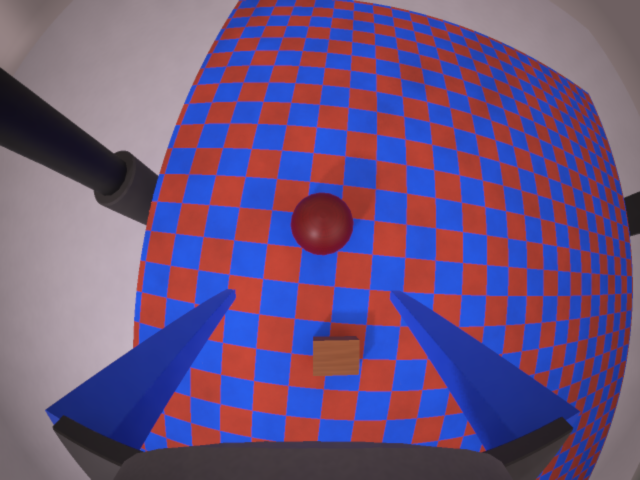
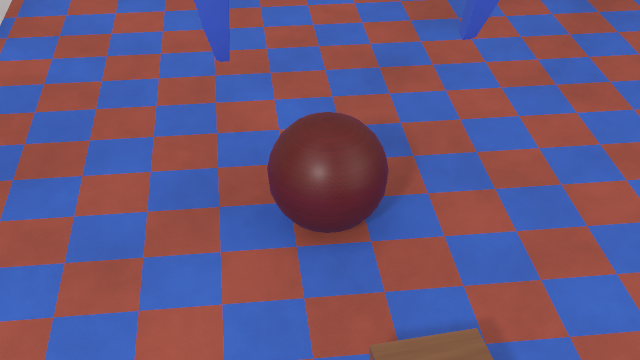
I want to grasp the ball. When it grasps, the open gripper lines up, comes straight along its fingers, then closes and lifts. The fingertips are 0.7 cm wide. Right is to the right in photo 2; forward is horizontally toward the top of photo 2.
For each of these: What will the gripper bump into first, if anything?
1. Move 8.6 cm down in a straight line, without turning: Nothing
